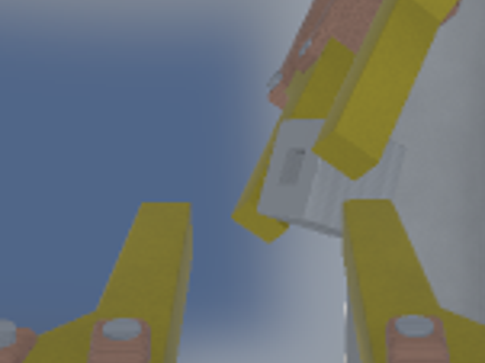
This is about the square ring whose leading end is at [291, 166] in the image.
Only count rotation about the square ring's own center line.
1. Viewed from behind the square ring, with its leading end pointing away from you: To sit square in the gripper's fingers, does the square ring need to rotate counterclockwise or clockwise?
clockwise

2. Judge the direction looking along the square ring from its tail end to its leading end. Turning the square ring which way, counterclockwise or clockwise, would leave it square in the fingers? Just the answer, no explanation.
clockwise

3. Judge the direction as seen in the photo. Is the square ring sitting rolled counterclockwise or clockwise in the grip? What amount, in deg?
clockwise, 25 degrees
